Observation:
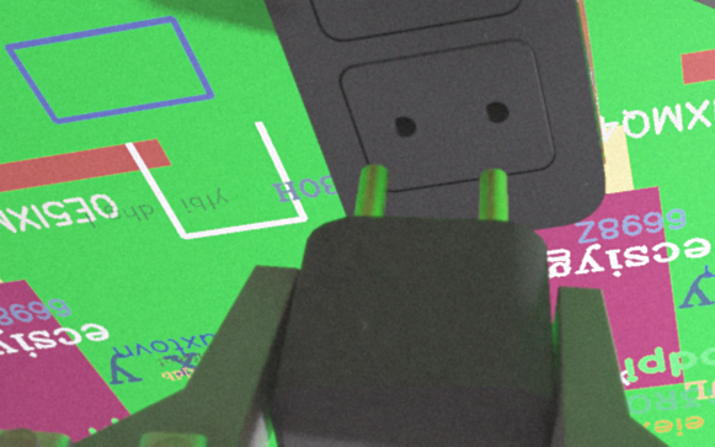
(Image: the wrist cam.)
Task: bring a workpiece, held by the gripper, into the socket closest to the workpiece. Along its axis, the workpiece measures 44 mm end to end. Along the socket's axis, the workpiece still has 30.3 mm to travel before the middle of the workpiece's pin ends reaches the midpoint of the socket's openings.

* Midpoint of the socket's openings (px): [450, 119]
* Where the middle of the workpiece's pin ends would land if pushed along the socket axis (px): [451, 80]
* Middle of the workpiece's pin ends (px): [434, 173]

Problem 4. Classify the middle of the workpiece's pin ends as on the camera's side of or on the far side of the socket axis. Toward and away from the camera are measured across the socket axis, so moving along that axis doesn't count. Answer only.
Camera's side

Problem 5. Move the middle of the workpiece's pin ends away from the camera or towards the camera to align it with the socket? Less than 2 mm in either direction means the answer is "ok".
Away

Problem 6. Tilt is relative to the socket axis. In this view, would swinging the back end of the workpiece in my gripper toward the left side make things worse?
No

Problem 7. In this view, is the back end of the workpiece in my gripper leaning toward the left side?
No

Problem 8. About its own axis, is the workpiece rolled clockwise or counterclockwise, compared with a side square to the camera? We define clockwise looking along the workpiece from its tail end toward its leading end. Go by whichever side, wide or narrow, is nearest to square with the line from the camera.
Counterclockwise

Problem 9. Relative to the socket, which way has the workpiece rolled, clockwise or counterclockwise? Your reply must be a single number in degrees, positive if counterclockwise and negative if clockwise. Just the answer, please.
-16

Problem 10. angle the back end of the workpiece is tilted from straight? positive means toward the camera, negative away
-11°

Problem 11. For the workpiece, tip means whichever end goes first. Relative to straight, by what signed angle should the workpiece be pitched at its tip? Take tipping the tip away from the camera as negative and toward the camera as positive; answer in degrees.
-11°
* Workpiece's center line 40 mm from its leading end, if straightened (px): [398, 373]
